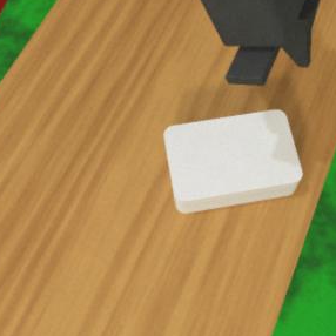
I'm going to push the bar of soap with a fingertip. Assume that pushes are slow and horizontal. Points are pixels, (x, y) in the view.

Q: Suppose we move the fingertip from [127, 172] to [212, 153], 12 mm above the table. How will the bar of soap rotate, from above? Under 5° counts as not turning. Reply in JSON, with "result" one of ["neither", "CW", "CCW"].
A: {"result": "CW"}
